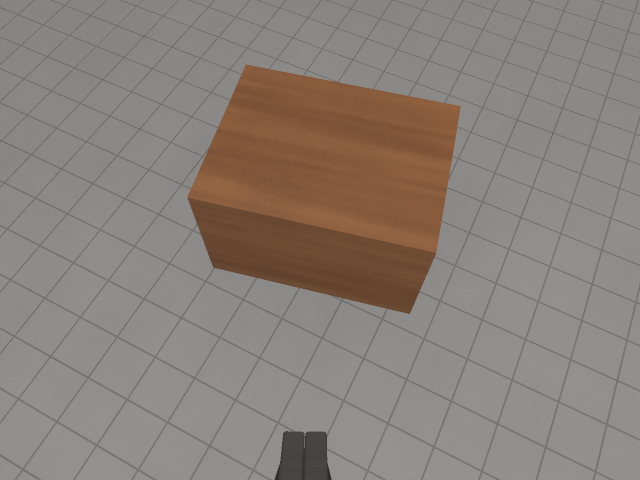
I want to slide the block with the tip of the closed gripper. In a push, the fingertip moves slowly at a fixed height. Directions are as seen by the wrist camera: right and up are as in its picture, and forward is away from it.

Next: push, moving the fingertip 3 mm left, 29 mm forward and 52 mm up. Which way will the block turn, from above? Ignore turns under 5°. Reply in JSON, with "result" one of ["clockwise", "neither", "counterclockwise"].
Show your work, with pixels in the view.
The push goes from (304, 446) to (297, 245).
In the view, it goes mostly up.
The center of mass is at (329, 191). Projected to the push's height, it's at (328, 213).
The push's line passes left of the center of mass.
Pushing up, left of the center of mass, turns it clockwise.
Answer: {"result": "clockwise"}
